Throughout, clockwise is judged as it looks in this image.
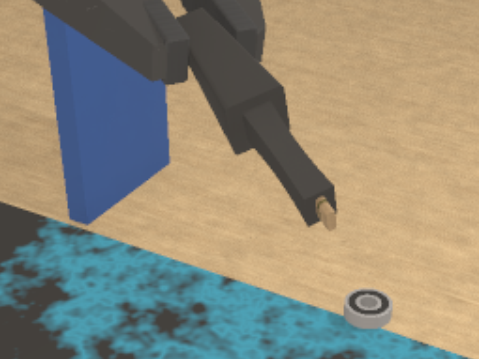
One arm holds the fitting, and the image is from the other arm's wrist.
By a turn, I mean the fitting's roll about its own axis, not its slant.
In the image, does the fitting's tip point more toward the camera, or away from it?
Toward
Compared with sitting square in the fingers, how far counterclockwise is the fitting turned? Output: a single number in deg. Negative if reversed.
15
